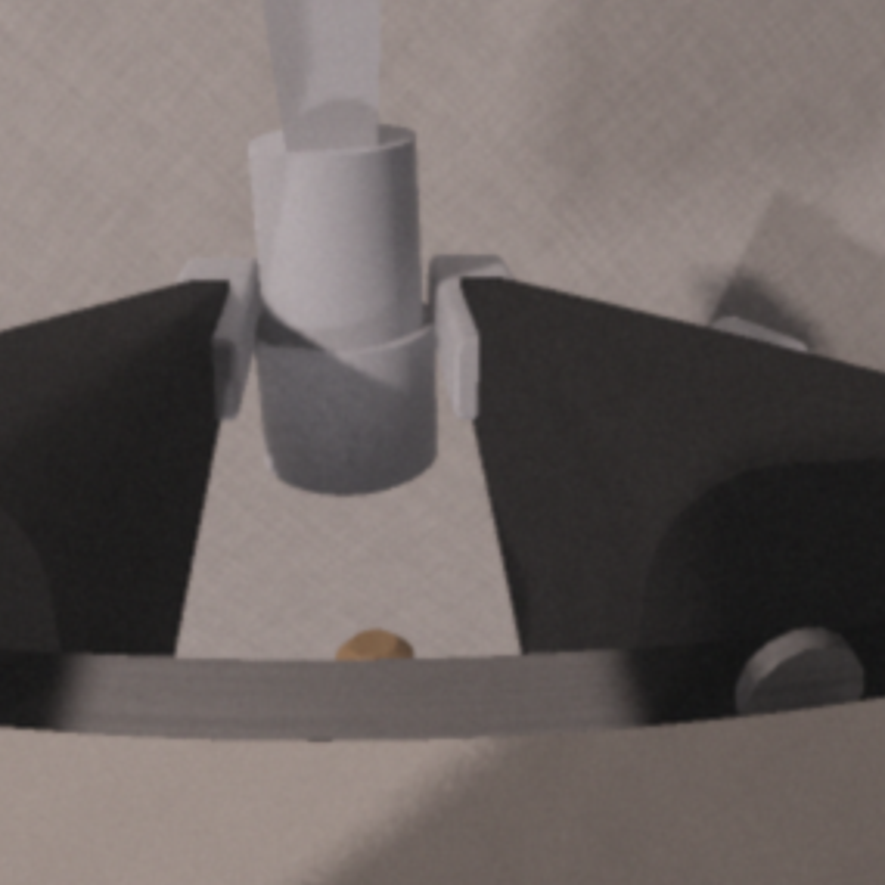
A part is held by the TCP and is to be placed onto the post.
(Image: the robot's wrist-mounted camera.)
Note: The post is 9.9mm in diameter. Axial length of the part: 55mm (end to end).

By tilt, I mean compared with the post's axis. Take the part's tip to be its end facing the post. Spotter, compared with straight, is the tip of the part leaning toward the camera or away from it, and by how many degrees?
Away from the camera, 3°

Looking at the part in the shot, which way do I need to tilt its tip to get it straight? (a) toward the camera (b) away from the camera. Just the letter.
a

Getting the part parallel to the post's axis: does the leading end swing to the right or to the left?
Right

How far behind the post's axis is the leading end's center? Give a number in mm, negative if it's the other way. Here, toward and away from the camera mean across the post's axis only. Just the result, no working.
+3.9

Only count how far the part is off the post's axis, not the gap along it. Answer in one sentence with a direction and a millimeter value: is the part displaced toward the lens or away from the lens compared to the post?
It is displaced 3.9 mm away from the lens.

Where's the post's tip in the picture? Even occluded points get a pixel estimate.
(372, 642)

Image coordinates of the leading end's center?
(351, 453)

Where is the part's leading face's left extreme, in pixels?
(265, 459)

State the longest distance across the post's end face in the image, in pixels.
48

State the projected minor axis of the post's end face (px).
28

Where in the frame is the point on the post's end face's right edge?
(396, 640)

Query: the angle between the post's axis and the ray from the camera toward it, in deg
54

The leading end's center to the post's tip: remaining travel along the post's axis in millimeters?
24.5 mm

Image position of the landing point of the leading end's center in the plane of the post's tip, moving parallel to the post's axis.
(371, 624)
